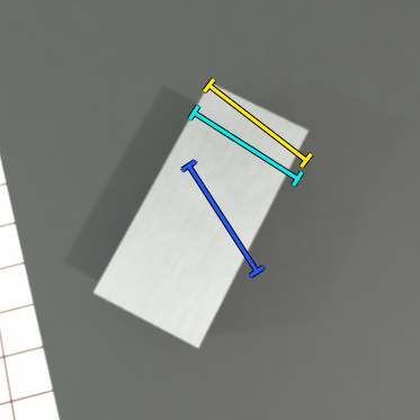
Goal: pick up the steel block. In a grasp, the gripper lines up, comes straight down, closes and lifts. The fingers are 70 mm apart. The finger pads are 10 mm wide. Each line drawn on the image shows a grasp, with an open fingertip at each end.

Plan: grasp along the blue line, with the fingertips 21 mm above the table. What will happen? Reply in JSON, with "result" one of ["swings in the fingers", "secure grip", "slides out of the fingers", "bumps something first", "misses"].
{"result": "bumps something first"}
